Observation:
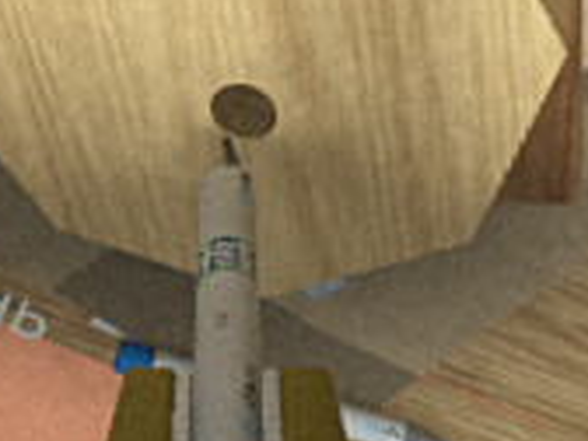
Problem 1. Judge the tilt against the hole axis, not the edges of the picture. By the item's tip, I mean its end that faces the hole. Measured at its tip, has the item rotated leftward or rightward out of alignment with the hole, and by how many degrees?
Leftward, 9.8°

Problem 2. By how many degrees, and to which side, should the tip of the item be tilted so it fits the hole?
9.8° to the right

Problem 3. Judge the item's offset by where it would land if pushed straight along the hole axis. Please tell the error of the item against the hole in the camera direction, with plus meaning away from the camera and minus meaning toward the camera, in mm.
+2 mm

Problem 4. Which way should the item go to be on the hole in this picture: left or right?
right

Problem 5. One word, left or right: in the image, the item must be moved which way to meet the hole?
right

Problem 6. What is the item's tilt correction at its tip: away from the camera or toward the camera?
The tip needs 14.1° toward the camera.

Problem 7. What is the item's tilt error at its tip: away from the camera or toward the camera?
The tip is off by 14.1° away from the camera.

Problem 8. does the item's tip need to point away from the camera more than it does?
no
